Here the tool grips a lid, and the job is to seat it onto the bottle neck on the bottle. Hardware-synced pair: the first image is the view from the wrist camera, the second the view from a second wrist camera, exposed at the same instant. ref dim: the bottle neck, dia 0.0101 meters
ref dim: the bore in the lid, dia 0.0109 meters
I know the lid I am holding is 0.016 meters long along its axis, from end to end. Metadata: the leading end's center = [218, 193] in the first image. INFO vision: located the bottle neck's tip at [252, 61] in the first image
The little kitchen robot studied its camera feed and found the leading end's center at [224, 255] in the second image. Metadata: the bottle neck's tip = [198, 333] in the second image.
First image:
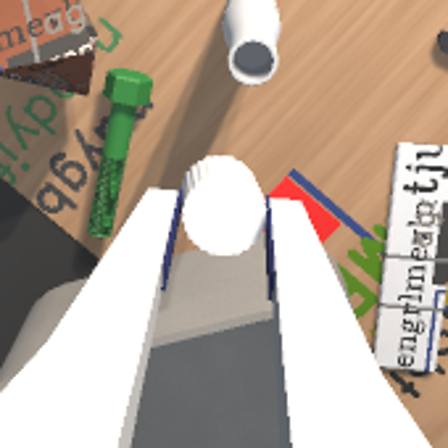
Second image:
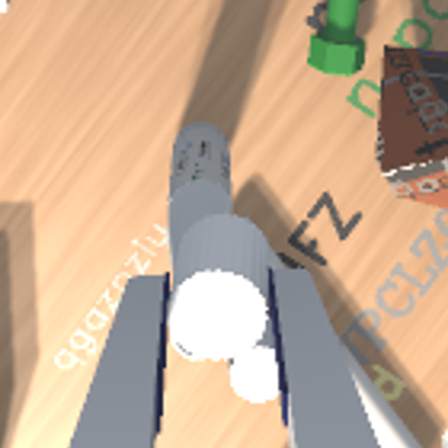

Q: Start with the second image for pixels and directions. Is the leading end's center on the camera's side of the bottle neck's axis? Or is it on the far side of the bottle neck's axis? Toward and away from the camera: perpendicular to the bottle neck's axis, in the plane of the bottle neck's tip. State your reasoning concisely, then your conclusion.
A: Leading end at [224, 255], bottle neck at [198, 333]
Gap along the axis ≈ 17.0 mm
Pushed straight on, it lands at [222, 210]
Its miss has a component of 122.3 px towards the camera
Scale that way ≈ 5.36 px/mm
Offset = 122.3 / 5.36 = 22.8 mm
Answer: camera's side

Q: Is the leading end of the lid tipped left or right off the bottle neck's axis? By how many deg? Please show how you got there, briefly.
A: Leading end at [224, 255]
10 mm back along its center line: [220, 292]
If it were straight, that would be at [225, 285]
The difference has a component of 5.6 px left
At about 6.59 px/mm, that's 5.6 / 6.59 = 0.8 mm
Its rear end leans asin(0.8 / 10) = 5° that way, so its leading end points right
Answer: 5° right

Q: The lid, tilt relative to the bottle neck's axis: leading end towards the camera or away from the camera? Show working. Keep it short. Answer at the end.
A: If it were straight, the lid would be seen about 26° from end-on
It's seen about 32° from end-on
Its rear end leans 32 - 26 = 6° away from the camera, so its leading end points towards the camera
Answer: towards
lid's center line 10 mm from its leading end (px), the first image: [222, 206]
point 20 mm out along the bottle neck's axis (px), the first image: [253, 82]
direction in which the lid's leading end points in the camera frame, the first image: [0.00, -0.14, 0.99]
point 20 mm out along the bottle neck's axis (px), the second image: [197, 400]
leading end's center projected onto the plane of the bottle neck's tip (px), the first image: [221, 166]

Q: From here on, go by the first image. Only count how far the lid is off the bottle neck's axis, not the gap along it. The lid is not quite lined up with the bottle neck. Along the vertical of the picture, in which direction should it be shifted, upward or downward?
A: Upward

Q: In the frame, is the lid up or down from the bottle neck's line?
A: It's down from the line in the frame.
